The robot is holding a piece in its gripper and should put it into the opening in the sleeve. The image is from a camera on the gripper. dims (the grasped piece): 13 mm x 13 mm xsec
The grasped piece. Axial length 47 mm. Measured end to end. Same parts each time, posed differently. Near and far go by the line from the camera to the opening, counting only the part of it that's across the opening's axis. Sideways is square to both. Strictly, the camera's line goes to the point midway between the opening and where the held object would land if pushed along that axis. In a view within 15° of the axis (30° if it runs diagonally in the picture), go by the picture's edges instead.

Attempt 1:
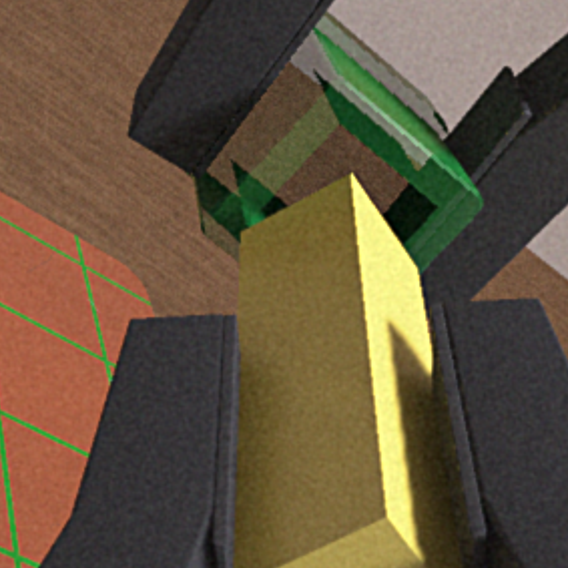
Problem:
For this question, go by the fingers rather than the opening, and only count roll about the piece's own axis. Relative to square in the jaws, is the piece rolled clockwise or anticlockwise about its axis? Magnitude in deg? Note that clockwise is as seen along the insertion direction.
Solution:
Anticlockwise, 28°
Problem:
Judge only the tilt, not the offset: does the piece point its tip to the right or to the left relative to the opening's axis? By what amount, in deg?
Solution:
Right, 9°
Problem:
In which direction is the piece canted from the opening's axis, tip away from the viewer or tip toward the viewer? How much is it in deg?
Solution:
Toward, 5°
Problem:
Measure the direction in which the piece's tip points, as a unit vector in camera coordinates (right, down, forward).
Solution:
[0.04, -0.36, 0.93]
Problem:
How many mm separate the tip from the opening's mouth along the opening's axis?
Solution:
3.6 mm

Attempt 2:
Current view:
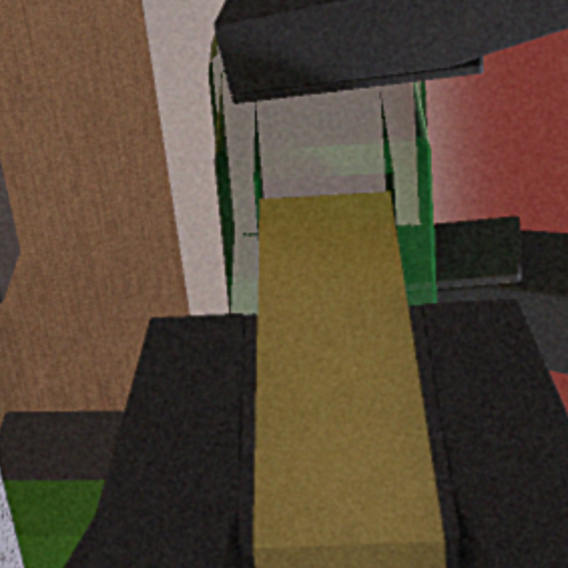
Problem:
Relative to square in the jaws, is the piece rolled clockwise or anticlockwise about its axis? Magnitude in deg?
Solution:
0°
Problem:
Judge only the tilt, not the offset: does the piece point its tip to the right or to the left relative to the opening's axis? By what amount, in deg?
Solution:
0°
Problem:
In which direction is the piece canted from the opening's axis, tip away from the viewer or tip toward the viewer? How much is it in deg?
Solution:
0°
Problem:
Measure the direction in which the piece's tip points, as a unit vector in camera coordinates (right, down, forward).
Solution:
[0.04, -0.36, 0.93]
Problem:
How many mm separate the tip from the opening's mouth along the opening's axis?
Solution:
2.5 mm

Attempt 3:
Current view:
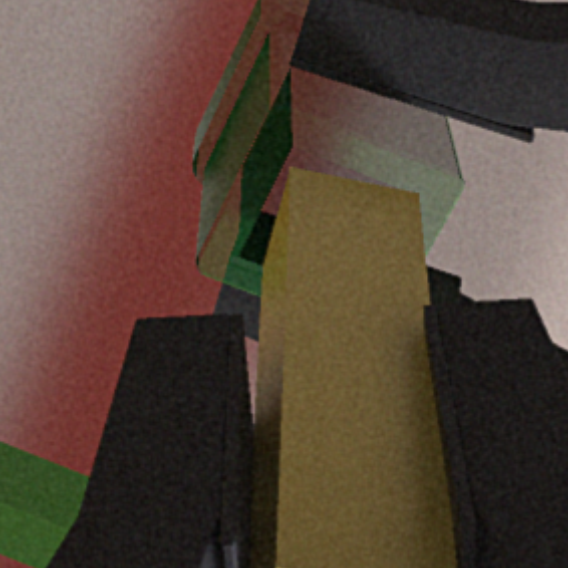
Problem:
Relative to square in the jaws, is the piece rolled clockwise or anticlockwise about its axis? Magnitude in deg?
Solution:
Clockwise, 16°
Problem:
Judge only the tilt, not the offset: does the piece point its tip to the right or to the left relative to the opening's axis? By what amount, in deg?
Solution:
Right, 2°
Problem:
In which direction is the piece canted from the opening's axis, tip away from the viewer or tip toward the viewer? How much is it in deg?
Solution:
Toward, 6°
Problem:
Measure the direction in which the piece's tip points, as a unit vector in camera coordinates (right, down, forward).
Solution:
[0.07, -0.47, 0.88]
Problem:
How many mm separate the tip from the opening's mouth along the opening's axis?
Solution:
3.6 mm

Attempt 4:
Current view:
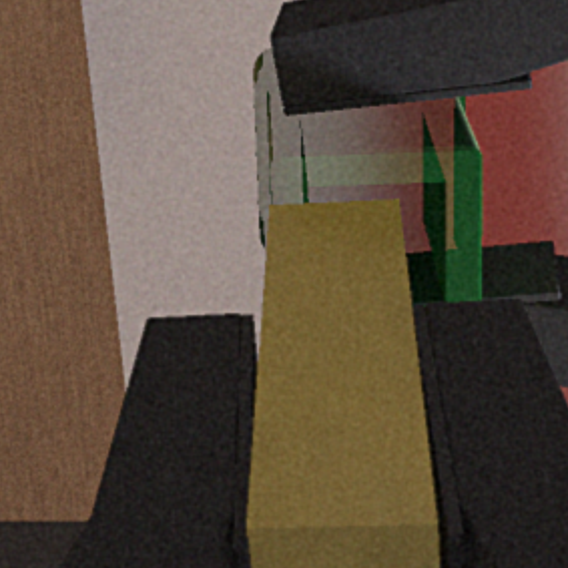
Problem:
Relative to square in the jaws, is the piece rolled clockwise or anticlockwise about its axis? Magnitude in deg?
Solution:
0°
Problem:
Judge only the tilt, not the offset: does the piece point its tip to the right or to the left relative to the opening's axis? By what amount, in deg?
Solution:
Right, 3°
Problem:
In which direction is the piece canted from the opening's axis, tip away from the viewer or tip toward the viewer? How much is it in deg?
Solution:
Toward, 1°
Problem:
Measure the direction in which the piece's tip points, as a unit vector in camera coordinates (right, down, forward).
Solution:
[0.07, -0.32, 0.95]
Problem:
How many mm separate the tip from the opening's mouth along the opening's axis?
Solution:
4.8 mm

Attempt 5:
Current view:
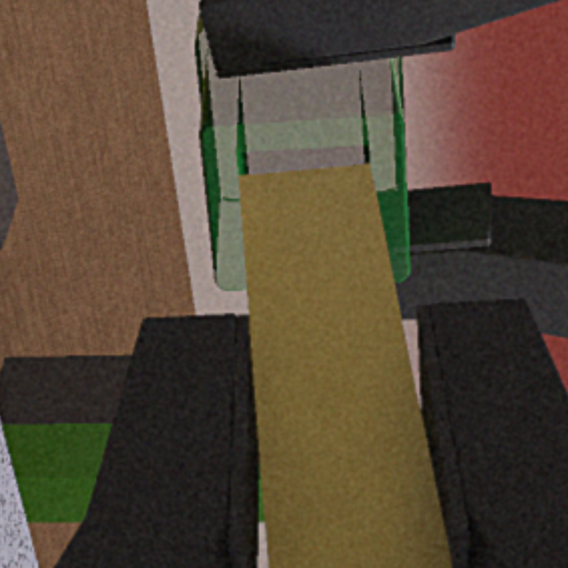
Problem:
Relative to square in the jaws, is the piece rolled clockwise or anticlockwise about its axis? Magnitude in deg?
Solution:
0°
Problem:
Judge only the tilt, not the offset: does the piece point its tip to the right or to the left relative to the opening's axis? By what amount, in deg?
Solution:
Left, 4°
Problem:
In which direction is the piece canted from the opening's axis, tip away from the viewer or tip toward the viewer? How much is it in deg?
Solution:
Toward, 9°
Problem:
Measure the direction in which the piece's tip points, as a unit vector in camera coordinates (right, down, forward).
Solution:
[-0.03, -0.53, 0.85]
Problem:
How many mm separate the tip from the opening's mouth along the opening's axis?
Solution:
10.6 mm

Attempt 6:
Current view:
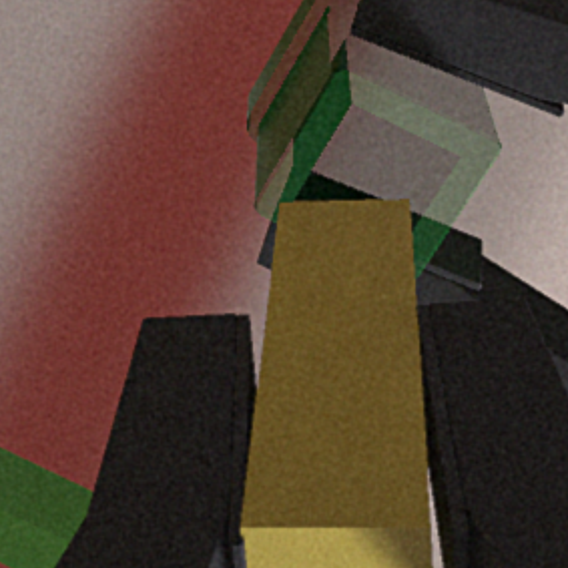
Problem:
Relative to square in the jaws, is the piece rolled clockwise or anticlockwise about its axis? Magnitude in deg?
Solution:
0°
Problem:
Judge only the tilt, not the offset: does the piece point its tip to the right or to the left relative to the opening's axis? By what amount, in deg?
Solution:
Right, 3°
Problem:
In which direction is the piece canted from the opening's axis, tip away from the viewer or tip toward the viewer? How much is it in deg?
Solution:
Away, 2°
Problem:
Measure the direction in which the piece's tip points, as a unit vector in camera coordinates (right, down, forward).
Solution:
[0.10, -0.32, 0.94]
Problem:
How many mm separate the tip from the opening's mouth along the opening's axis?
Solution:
20.9 mm

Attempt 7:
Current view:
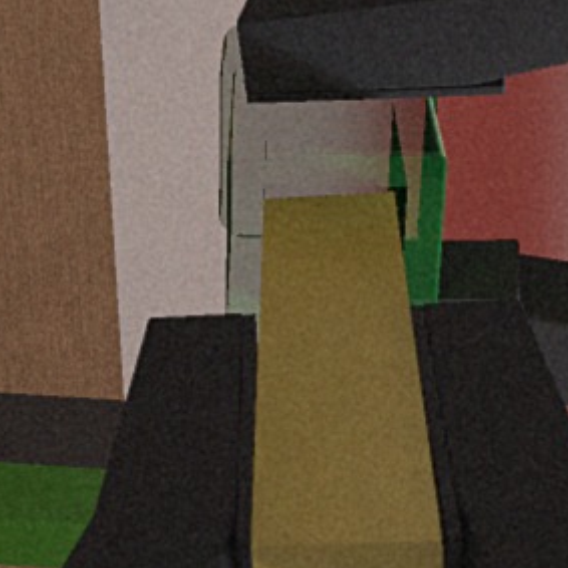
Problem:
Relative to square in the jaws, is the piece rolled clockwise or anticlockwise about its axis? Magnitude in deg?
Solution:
0°
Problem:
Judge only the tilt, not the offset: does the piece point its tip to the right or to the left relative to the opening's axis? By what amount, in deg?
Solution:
Right, 1°
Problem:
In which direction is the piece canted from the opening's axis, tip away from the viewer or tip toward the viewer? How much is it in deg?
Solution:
0°
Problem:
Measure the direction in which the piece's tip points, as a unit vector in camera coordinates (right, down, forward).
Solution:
[0.05, -0.36, 0.93]
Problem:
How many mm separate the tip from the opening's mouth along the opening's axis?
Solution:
0.7 mm
